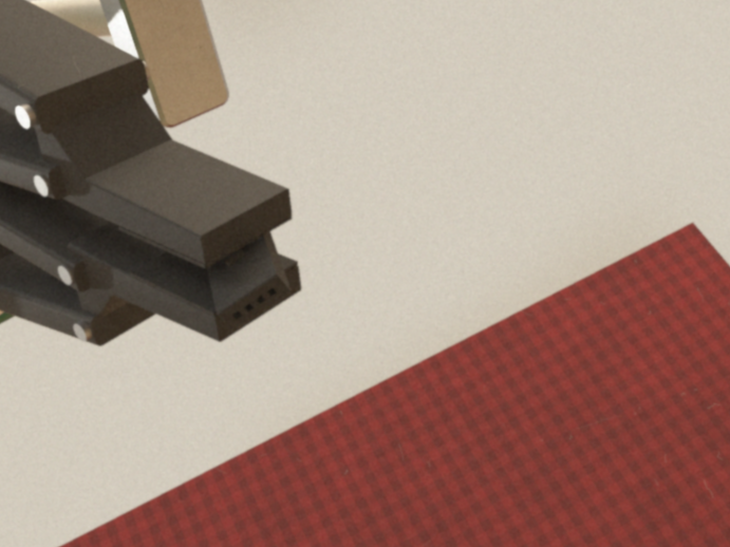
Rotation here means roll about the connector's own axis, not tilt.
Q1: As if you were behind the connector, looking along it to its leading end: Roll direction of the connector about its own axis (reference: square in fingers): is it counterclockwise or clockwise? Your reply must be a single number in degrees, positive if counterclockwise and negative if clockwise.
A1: -27
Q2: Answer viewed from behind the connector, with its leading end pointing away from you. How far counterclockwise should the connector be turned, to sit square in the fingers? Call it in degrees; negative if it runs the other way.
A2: 27
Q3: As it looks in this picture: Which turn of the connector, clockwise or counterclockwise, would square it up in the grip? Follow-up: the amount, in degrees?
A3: 27 degrees clockwise
